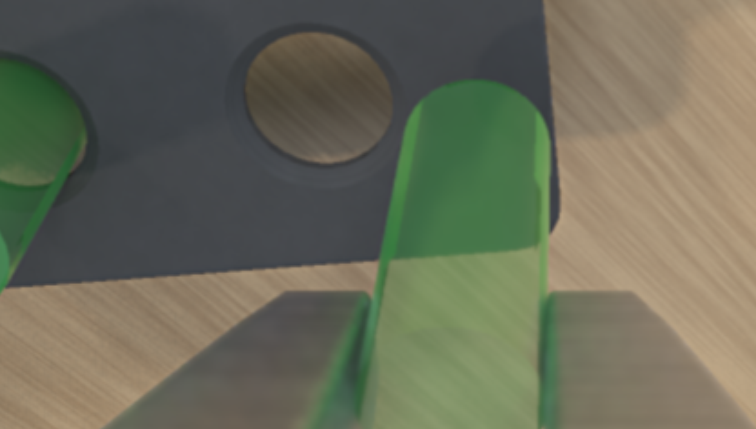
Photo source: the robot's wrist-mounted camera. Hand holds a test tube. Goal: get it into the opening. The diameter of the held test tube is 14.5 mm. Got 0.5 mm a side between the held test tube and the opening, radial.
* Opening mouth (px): (316, 109)
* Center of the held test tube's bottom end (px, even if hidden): (477, 142)
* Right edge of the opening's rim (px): (390, 124)
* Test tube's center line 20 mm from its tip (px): (466, 247)
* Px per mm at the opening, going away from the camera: 8.7
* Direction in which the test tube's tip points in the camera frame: [0.00, -0.58, 0.81]
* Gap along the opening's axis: 7.5 mm
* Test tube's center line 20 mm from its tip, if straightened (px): (469, 246)
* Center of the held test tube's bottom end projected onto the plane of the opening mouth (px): (479, 109)
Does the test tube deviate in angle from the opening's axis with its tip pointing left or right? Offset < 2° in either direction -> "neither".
neither
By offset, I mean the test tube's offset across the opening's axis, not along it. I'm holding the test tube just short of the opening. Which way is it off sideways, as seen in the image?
Right.
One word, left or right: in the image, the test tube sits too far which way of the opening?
right
